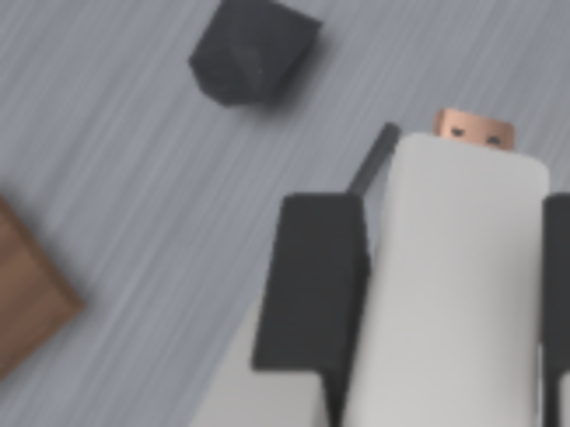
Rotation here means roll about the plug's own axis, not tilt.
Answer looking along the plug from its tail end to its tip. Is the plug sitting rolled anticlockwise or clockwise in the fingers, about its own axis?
Clockwise
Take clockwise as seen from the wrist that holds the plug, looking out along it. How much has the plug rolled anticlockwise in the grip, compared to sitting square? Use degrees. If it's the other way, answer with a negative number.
-15
